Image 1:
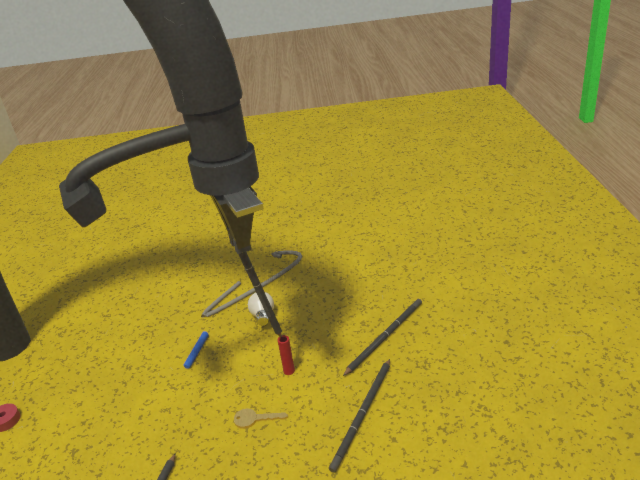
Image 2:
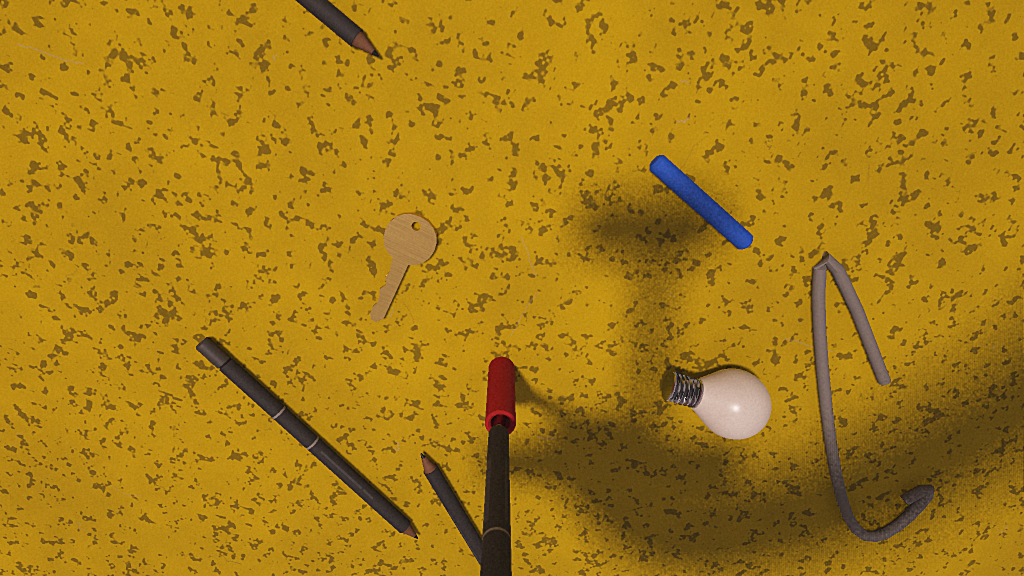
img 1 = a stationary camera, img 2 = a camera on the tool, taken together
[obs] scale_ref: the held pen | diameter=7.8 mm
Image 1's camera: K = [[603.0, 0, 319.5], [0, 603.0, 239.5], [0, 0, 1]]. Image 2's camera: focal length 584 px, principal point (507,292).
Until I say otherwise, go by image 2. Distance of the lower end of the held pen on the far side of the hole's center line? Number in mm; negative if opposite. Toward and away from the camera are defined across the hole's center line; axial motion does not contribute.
-1.8
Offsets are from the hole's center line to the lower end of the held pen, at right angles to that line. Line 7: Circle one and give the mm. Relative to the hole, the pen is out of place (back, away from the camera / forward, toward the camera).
Forward, toward the camera, 1.8 mm
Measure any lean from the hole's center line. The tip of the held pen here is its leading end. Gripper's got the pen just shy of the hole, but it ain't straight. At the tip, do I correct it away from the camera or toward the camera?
Toward
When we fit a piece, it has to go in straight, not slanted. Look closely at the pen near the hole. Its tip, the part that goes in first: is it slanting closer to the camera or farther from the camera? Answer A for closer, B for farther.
B
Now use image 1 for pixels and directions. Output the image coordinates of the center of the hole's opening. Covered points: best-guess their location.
(283,338)
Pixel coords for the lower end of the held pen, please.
(281,338)
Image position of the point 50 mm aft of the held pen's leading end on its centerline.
(265,304)
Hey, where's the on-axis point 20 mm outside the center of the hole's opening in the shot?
(280,324)
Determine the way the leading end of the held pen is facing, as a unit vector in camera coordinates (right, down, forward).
[0.27, 0.77, 0.58]
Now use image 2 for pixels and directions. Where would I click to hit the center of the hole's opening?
(500,424)
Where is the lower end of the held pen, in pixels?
(498,423)
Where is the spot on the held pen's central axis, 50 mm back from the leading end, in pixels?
(497,487)
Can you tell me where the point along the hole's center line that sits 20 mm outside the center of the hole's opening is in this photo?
(499,454)
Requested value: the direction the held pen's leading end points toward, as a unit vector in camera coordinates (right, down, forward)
[-0.01, -0.18, 0.98]
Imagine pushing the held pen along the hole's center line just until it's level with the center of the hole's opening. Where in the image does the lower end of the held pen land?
(498,420)
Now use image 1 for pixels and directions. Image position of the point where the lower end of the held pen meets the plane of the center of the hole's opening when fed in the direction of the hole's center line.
(281,339)
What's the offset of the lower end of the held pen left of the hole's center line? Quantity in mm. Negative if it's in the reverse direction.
1.6
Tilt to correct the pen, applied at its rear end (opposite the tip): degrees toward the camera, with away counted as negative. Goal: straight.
-2°
